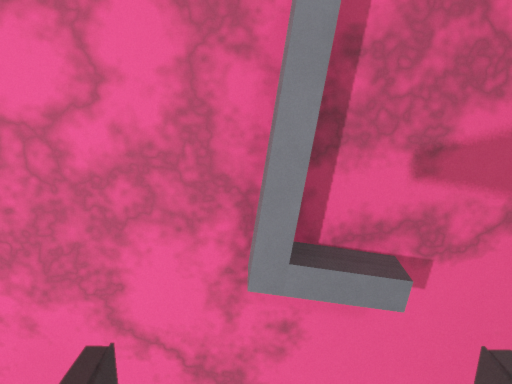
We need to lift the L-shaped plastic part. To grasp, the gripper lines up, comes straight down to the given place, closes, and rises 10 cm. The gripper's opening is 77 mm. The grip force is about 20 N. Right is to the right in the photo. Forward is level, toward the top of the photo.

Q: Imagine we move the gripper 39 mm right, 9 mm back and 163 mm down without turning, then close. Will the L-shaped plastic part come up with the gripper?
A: No

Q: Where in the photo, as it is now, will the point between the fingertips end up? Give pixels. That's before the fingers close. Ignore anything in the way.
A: [335, 191]
